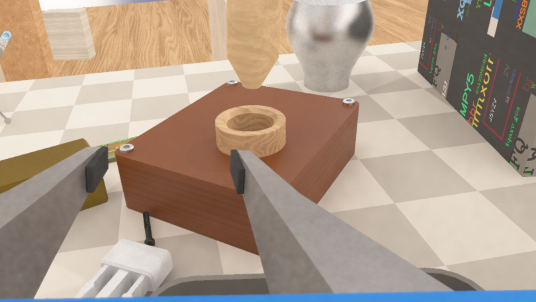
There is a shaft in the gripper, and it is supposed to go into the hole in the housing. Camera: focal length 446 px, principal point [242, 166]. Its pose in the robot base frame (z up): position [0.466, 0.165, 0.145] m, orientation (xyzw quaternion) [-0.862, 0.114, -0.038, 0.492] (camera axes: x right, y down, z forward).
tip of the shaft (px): [251, 85]
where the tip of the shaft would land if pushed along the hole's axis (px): [253, 123]
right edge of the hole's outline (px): [273, 117]
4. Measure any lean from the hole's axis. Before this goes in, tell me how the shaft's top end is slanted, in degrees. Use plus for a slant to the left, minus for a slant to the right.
-4°
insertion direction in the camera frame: [0.05, 0.86, 0.51]
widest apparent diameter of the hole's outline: 47 px
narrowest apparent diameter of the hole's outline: 20 px
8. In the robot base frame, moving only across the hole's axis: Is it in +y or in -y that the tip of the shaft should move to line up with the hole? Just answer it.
+y
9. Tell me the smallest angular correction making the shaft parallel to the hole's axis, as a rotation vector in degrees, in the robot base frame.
[-2, -3, 0]
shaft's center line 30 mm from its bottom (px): [254, 14]
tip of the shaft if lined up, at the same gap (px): [248, 81]
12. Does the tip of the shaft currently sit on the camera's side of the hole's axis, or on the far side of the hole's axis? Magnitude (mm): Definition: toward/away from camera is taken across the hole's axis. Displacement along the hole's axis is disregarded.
camera's side, 5.1 mm
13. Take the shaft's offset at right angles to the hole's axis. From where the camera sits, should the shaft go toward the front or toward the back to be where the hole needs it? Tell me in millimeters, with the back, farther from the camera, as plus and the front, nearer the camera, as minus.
+5.1 mm
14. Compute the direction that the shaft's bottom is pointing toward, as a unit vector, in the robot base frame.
[-0.06, 0.03, -1.00]
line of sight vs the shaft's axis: 69°
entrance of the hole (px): [250, 119]
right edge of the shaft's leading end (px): [260, 85]
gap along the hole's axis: 18.2 mm
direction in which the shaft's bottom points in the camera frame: [-0.02, 0.85, 0.53]
